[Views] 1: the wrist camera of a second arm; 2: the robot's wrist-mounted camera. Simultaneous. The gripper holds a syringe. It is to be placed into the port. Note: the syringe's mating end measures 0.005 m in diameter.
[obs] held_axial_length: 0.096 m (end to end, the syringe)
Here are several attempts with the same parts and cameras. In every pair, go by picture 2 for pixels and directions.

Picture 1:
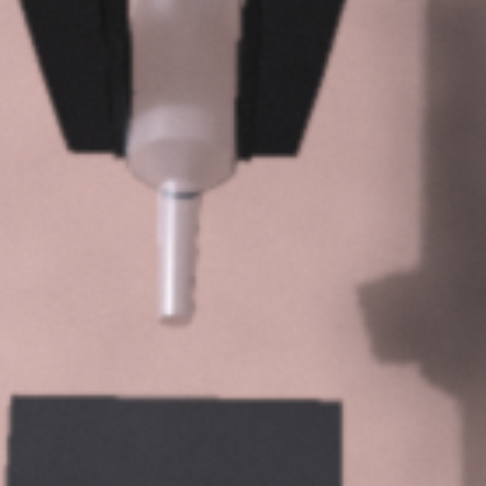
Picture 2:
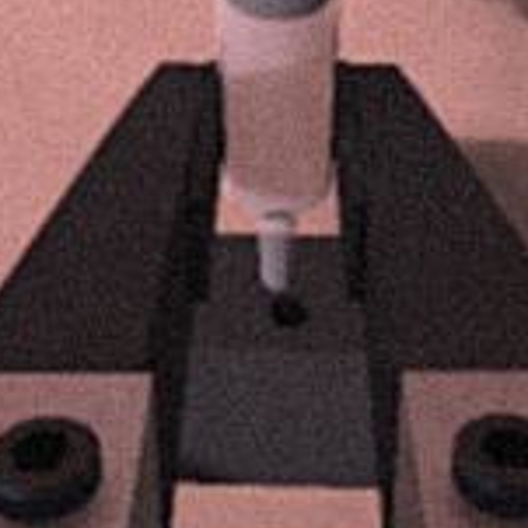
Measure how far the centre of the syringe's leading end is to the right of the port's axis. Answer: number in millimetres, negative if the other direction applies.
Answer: -1.7
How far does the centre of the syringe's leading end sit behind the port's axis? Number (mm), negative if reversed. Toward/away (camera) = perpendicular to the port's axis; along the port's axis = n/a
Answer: -2.3
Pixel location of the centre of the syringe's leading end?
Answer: [277, 277]
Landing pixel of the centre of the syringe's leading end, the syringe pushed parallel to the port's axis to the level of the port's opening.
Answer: [277, 324]
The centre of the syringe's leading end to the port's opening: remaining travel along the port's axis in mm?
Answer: 10.5 mm

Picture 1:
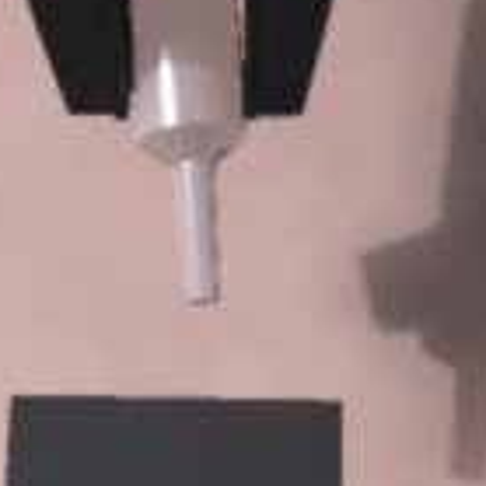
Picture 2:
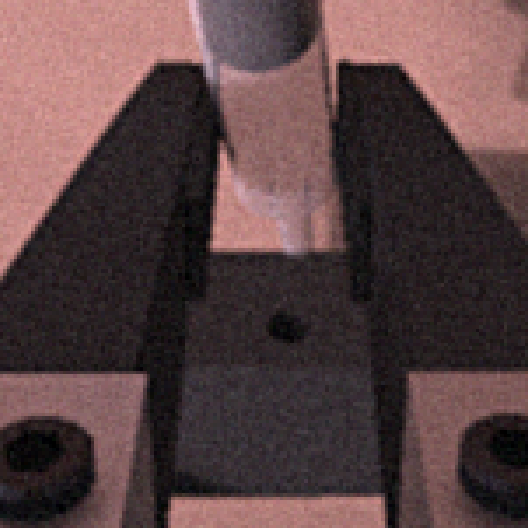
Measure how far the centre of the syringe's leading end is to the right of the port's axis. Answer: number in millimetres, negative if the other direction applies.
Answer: +1.2
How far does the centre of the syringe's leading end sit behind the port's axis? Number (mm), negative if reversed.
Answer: +2.8
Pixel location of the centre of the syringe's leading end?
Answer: [298, 244]
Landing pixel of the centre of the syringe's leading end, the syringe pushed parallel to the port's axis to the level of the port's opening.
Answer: [297, 310]
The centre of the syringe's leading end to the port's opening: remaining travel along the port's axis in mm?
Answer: 15.0 mm

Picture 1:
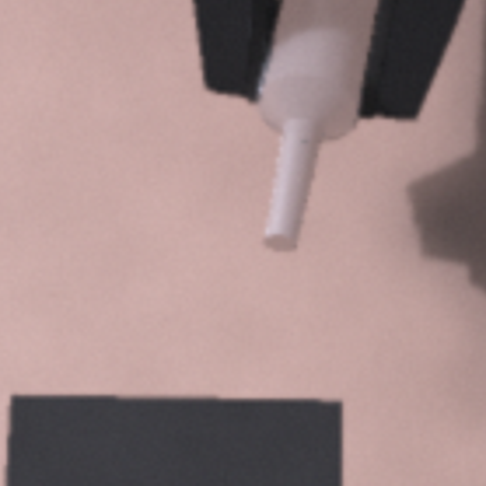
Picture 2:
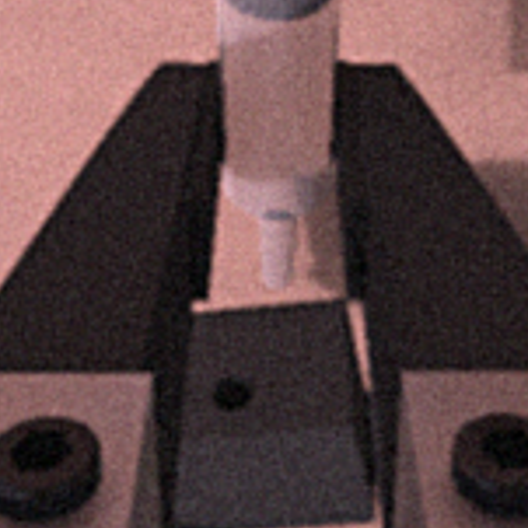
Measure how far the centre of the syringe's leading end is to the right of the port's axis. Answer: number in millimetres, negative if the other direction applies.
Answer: +11.3
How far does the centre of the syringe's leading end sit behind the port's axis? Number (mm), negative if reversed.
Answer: +0.9
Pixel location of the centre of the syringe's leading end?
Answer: [277, 277]
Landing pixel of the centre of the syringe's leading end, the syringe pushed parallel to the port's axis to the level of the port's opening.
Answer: [302, 359]
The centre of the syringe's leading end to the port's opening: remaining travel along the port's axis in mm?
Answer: 23.1 mm
